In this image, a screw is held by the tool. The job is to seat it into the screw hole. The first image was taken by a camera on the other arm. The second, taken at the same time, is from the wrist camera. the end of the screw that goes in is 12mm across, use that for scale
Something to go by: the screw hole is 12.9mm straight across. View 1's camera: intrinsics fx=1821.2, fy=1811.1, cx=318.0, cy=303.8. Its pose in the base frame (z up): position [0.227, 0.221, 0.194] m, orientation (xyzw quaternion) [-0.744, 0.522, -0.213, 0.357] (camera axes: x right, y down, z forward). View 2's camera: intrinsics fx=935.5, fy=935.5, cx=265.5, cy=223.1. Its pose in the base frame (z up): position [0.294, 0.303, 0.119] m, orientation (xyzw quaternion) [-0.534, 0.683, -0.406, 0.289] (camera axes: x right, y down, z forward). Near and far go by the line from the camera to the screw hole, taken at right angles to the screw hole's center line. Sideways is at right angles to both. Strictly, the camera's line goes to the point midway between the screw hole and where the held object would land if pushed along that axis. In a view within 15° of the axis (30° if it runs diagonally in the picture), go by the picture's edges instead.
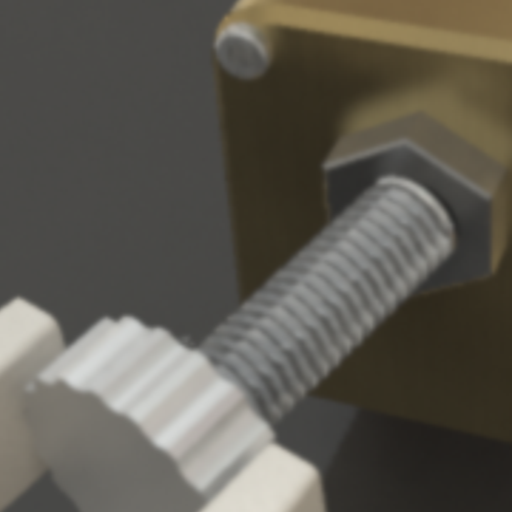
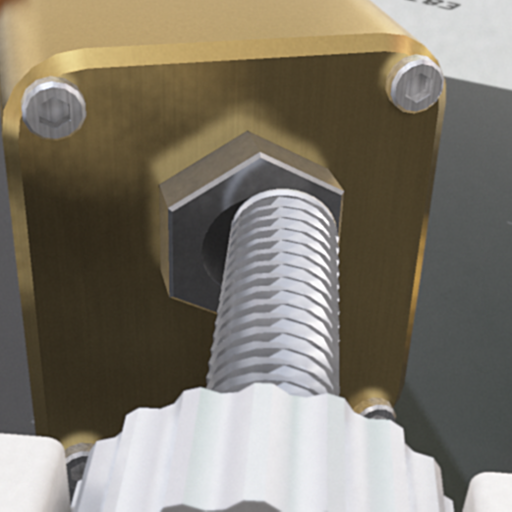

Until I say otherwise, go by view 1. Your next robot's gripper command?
Swing the screw's tail end 14.5° right and 12.6° toward the camera, pivoting on its tip. Move the screw 4 mm away from the camera. Then push it straight in.
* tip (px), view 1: (414, 217)
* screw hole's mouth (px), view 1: (406, 222)
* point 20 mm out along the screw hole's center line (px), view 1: (345, 332)
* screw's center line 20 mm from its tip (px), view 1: (300, 324)
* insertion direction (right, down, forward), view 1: [0.36, -0.62, 0.69]
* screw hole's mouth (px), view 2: (257, 246)
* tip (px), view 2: (284, 231)
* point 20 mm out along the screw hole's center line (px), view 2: (310, 353)
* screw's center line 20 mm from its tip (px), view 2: (274, 358)
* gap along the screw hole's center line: 3 mm
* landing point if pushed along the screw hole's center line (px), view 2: (276, 217)
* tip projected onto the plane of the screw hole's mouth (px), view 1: (423, 201)

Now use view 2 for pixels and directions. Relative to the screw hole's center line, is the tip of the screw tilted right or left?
right

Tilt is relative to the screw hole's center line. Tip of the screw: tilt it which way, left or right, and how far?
18.9° to the left
